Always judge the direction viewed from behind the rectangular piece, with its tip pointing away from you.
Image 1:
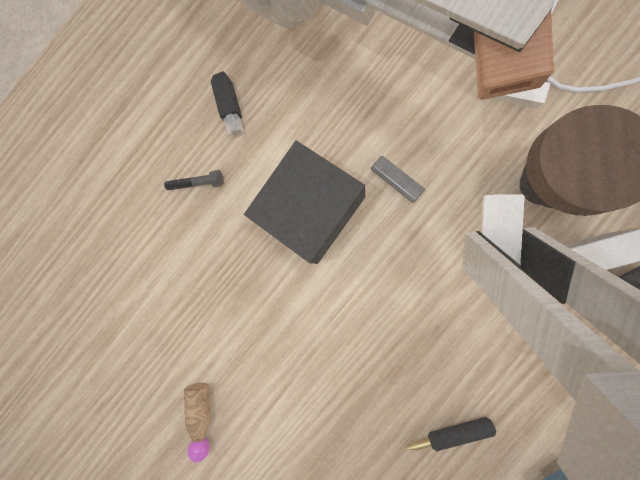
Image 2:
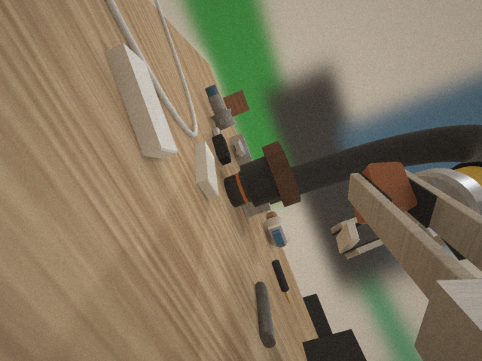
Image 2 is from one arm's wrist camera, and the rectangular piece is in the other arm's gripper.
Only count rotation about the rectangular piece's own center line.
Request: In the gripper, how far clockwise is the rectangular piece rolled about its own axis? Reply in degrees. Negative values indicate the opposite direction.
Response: -19

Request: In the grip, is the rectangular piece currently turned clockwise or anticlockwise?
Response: Anticlockwise
